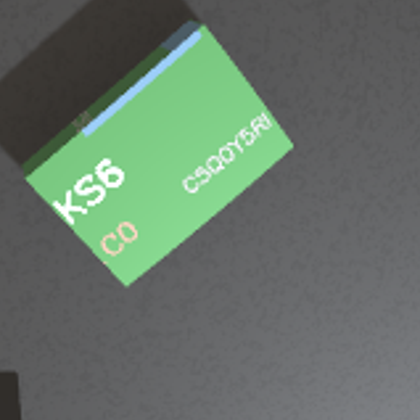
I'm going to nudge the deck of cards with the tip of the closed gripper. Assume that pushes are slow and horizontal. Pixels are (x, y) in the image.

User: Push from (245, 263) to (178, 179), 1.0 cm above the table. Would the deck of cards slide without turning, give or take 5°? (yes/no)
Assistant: yes
